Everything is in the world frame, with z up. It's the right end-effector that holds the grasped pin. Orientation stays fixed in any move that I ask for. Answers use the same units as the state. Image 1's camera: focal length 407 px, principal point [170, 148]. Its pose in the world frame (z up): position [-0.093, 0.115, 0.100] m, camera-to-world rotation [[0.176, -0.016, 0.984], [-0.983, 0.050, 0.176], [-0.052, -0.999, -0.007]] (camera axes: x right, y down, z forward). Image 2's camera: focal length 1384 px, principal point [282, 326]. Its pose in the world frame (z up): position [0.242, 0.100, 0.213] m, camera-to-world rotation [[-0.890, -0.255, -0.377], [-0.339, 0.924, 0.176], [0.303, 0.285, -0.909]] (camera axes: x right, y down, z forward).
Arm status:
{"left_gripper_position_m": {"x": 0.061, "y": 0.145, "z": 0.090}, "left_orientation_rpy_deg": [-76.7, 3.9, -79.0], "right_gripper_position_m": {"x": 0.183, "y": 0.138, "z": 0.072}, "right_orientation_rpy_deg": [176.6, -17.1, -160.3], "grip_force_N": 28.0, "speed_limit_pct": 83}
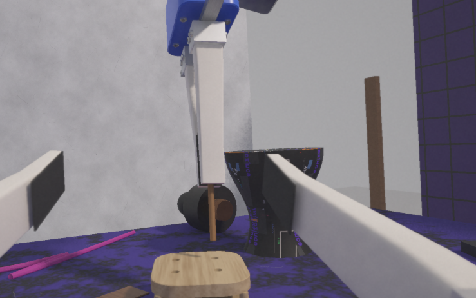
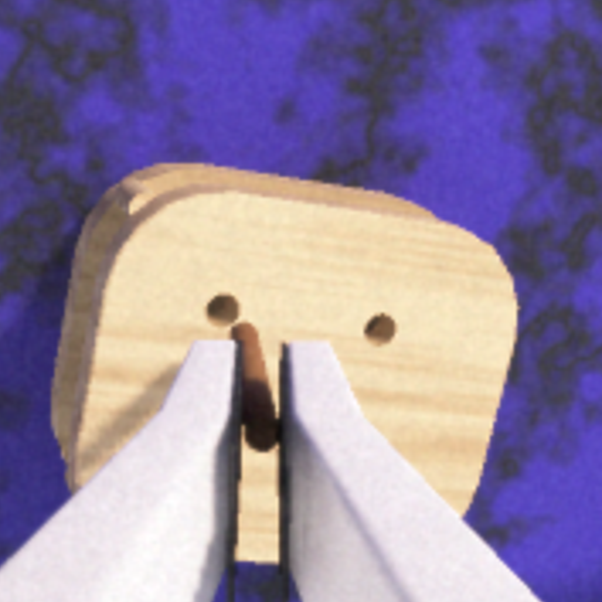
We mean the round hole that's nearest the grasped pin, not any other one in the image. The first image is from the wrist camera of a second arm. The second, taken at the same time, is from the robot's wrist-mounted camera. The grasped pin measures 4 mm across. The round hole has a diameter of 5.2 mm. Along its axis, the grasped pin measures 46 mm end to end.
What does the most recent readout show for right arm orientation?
[176.6, -17.1, -160.3]
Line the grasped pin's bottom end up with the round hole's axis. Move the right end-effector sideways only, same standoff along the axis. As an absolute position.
{"x": 0.183, "y": 0.138, "z": 0.072}
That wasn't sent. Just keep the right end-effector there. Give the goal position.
{"x": 0.183, "y": 0.138, "z": 0.072}
